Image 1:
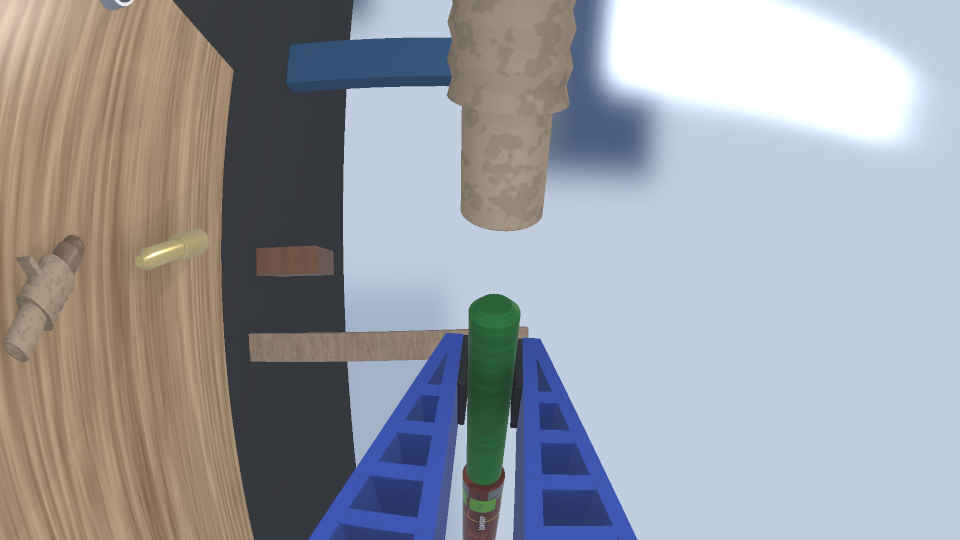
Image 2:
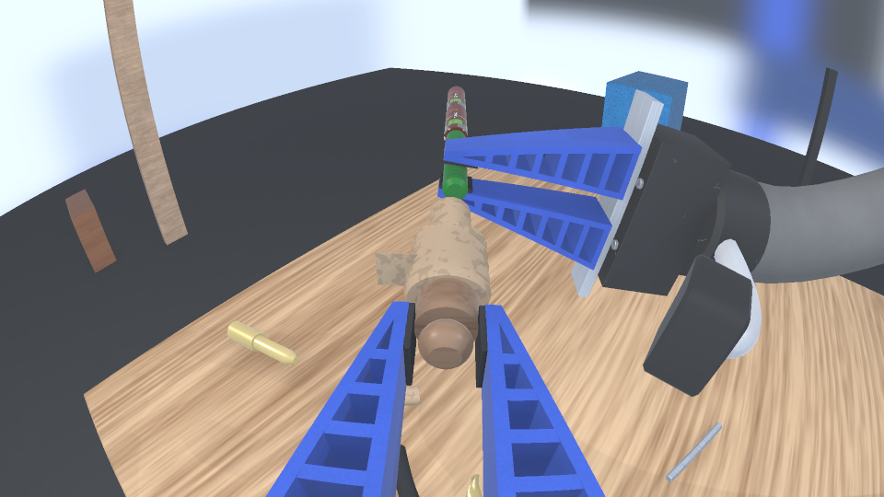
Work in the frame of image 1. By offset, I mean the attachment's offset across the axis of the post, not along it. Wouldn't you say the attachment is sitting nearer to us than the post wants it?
No
